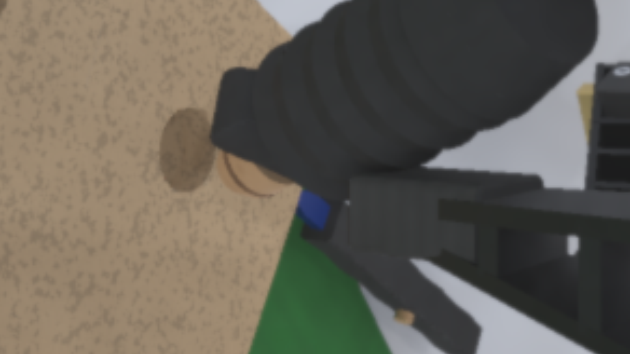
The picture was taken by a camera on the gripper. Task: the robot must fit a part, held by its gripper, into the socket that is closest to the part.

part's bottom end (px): (238, 169)
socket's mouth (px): (190, 150)
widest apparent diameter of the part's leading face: 52 px
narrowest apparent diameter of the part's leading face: 40 px
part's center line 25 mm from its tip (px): (348, 103)
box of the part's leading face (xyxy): [216, 145, 260, 194]
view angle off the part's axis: 40 degrees
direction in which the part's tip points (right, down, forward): [-0.60, 0.40, 0.69]
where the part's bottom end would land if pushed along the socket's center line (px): (186, 165)
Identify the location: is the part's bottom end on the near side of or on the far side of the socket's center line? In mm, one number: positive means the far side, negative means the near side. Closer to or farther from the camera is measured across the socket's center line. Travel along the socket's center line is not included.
-1
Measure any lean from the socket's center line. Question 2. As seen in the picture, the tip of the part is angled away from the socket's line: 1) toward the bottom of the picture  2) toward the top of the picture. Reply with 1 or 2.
1
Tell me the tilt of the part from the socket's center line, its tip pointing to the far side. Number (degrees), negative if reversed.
16
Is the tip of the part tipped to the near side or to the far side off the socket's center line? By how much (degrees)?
16 degrees to the far side
